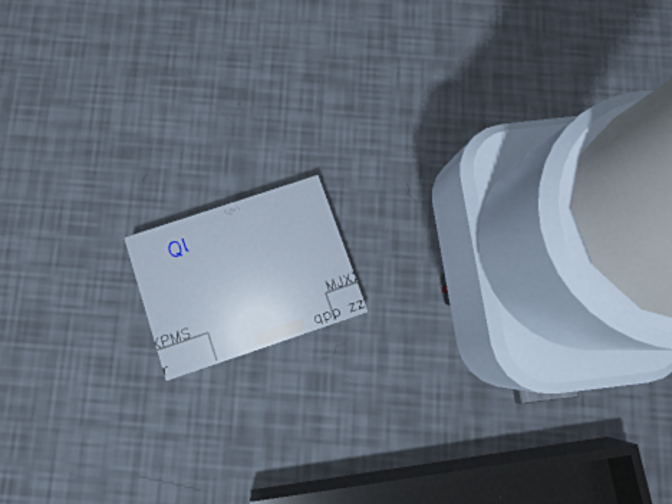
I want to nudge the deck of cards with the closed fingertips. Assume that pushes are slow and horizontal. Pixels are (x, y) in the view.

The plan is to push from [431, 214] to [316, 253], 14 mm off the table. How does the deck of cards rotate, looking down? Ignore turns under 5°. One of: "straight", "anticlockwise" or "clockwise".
straight
